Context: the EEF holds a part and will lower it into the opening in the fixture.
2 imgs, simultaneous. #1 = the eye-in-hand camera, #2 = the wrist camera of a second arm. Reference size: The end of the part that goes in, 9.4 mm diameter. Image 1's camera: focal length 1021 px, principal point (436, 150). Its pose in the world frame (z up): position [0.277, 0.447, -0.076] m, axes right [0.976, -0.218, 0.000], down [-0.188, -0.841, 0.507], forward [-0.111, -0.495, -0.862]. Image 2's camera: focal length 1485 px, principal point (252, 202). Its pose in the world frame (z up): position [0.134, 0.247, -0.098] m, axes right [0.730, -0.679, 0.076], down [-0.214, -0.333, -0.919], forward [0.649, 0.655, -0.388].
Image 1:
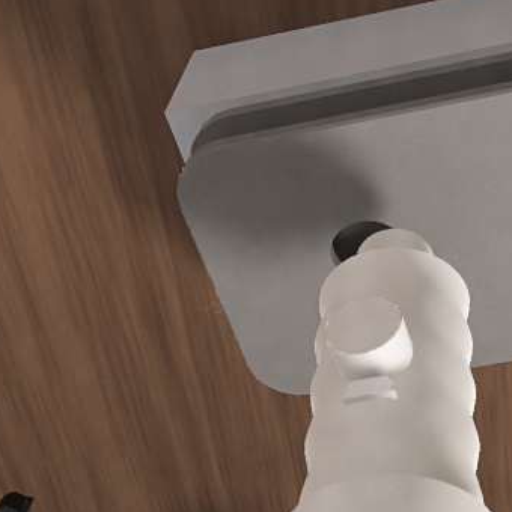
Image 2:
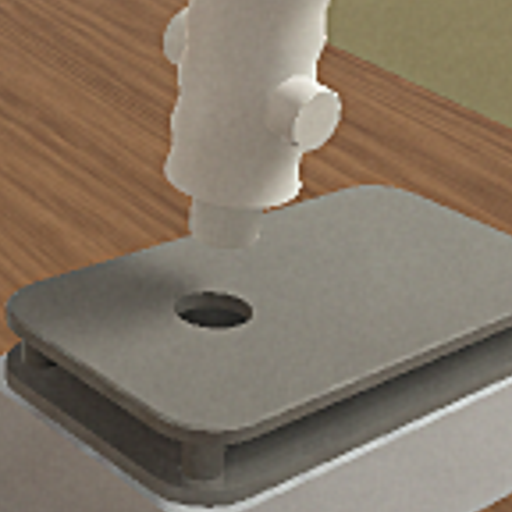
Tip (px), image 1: (395, 256)
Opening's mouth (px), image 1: (369, 252)
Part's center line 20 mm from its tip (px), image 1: (393, 381)
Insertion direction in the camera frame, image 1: [0.00, -0.51, 0.86]
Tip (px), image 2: (223, 232)
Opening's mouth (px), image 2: (213, 309)
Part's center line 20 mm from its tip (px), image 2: (245, 92)
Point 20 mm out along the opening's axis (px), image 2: (224, 165)
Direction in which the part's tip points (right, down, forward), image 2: [-0.14, 0.88, 0.45]
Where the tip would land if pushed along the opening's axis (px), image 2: (219, 287)
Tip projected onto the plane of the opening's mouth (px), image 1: (397, 219)
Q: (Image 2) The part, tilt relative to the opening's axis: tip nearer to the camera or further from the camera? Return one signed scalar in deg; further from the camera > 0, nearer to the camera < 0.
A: 4
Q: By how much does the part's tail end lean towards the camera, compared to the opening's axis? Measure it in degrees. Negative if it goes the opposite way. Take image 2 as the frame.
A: 4
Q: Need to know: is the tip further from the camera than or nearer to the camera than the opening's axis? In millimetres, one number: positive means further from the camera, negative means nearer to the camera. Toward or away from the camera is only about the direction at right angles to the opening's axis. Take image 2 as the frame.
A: 6.5
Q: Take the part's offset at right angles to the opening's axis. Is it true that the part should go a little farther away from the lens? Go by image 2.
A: No
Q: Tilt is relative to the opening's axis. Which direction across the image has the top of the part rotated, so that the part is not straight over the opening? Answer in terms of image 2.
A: Right
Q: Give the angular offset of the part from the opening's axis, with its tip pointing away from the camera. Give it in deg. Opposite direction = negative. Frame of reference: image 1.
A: -5
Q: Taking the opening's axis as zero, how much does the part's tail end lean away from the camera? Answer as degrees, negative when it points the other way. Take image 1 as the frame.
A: 5
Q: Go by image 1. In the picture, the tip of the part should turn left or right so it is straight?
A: right
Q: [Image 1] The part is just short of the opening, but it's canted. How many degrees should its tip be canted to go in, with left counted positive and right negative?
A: -2°
